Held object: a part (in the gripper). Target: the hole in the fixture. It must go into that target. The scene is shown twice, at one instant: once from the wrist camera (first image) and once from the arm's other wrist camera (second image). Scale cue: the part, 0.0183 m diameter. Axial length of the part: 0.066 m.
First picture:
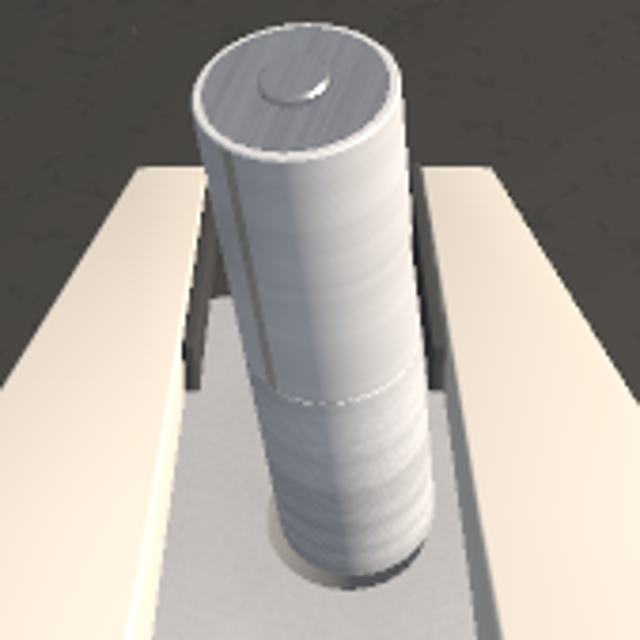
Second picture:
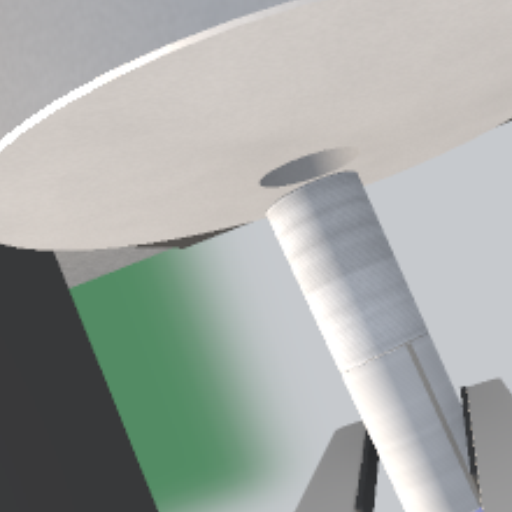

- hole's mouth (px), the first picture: [347, 517]
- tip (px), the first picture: [356, 507]
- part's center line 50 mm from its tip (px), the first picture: [312, 207]
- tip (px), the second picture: [311, 192]
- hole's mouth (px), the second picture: [310, 167]
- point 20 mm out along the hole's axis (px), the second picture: [346, 272]
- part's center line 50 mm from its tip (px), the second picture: [423, 437]
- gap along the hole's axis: 5 mm
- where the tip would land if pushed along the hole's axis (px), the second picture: [303, 168]
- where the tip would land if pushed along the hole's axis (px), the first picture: [355, 529]

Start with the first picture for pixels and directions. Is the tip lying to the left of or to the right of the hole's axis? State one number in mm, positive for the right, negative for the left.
1

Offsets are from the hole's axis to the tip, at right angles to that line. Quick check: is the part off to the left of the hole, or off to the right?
It's off to the right.

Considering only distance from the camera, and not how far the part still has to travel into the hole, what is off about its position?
It is too close to the camera

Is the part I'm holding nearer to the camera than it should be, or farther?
It's nearer than it should be.

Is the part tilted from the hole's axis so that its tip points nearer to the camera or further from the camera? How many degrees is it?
further, 1 degree

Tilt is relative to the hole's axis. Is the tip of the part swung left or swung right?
It's swung right.

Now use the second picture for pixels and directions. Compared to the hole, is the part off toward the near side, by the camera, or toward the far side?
Toward the near side, 1 mm.
